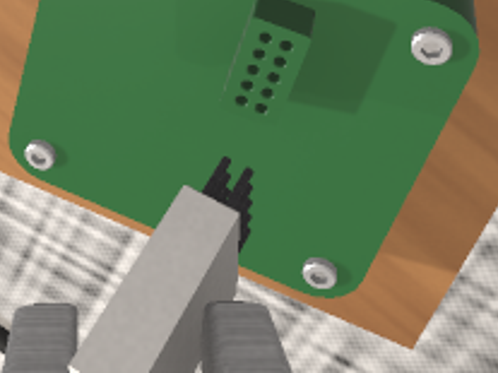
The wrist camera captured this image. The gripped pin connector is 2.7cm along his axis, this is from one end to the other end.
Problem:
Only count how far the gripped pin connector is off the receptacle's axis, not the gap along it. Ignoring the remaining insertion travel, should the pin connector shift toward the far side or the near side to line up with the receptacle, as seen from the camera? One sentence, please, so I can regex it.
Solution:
It should shift toward the near side.
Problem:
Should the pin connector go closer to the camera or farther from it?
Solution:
Closer
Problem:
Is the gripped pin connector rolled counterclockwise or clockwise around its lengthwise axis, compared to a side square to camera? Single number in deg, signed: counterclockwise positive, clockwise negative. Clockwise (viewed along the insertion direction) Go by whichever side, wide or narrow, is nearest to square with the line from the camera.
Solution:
16
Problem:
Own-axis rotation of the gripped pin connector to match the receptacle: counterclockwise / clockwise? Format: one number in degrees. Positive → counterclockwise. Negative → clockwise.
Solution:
-12
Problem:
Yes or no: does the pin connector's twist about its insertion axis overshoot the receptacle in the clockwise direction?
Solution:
No
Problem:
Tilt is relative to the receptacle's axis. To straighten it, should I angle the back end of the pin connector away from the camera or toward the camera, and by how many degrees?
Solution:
Toward the camera, 12 degrees
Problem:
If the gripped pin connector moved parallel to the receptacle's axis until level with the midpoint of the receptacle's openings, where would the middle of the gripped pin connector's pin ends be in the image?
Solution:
[258, 97]
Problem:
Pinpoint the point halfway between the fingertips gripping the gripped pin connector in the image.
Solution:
[139, 334]
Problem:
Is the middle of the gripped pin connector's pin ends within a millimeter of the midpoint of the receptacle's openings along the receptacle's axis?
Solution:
No
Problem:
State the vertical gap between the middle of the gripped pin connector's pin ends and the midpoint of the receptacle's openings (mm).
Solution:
16.1 mm
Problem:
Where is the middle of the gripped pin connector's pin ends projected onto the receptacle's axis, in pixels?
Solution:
[242, 170]
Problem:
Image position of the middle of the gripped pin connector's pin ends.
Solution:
[237, 195]
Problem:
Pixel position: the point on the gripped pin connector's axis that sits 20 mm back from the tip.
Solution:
[140, 360]
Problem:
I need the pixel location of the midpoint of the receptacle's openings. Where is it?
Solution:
[263, 74]
